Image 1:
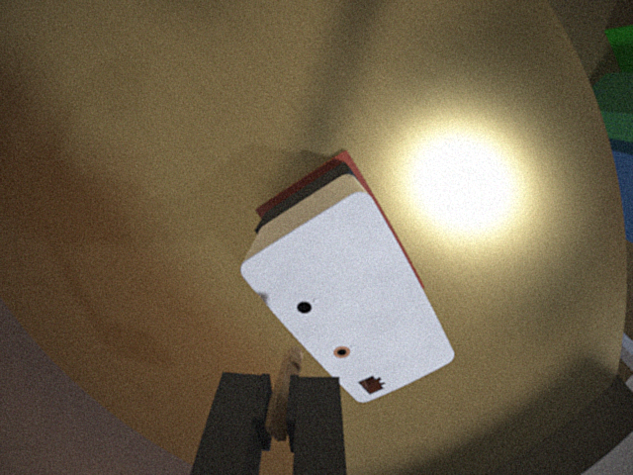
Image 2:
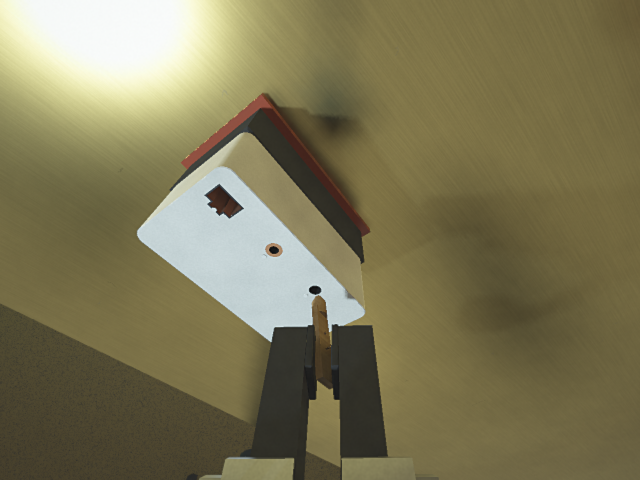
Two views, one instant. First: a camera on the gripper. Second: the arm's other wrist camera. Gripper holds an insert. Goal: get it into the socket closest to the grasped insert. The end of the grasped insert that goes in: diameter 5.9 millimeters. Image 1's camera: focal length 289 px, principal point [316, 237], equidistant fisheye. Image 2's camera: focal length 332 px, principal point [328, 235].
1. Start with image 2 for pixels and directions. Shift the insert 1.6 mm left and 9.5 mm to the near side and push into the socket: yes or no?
No. That move goes the wrong way. Swing the insert's back end 6.3° left, pivoting on its leading end. Move the insert 1.6 mm left and 9.5 mm to the far side. Then push it straight in.
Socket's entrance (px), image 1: [304, 307]
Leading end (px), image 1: [296, 348]
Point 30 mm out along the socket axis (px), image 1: [300, 362]
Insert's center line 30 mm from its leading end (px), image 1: [279, 412]
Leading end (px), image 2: [318, 297]
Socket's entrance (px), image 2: [315, 290]
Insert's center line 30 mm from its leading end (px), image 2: [324, 361]
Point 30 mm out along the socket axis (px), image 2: [311, 343]
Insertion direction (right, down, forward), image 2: [0.01, -0.57, 0.82]
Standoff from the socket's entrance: 14.0 mm
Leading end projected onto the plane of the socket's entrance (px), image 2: [319, 275]
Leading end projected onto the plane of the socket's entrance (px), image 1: [298, 325]

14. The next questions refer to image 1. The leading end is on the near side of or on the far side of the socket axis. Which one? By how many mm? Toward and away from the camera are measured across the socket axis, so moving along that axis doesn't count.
Far side, 9.5 mm

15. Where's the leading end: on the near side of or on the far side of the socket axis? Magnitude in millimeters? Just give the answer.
Far side, 9.5 mm
